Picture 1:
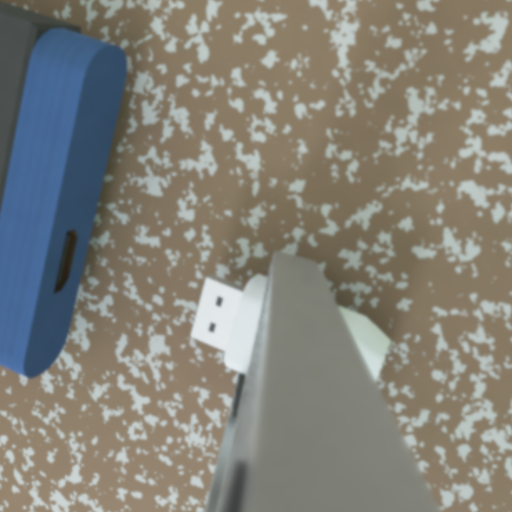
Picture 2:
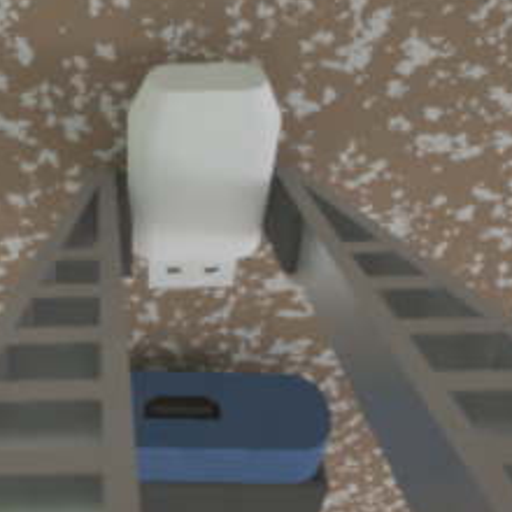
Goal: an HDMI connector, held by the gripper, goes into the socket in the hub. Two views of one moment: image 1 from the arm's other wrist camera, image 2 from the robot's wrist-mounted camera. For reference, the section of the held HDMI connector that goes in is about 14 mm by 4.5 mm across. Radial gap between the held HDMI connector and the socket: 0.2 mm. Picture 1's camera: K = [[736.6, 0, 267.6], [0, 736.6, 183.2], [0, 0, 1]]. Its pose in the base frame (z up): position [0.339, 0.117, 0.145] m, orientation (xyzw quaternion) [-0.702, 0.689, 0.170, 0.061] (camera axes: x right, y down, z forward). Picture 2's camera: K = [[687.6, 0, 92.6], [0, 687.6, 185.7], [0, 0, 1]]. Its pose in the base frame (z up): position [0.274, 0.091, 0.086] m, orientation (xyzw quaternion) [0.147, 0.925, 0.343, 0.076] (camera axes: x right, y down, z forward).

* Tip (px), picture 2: (188, 277)
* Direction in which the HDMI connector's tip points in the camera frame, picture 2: [0.03, 0.76, 0.64]
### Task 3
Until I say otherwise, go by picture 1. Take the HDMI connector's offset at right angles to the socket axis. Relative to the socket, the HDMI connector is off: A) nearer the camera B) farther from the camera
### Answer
B
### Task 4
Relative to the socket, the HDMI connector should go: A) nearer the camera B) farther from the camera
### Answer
A
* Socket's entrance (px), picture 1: (66, 260)
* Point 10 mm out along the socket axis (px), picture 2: (184, 377)
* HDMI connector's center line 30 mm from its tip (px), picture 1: (334, 358)
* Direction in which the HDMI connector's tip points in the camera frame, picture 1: [-0.91, -0.33, 0.24]
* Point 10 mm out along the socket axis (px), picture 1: (106, 277)
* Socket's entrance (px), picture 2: (182, 407)
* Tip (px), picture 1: (201, 303)
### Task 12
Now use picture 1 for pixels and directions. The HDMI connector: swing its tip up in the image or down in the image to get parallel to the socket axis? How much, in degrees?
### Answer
Down, 0.1°
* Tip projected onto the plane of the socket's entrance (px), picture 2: (180, 378)
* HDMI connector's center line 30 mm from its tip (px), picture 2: (202, 133)
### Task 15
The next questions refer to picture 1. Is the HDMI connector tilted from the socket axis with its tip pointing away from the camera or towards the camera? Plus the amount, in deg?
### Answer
Towards, 1.1°
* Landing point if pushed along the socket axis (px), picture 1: (83, 254)
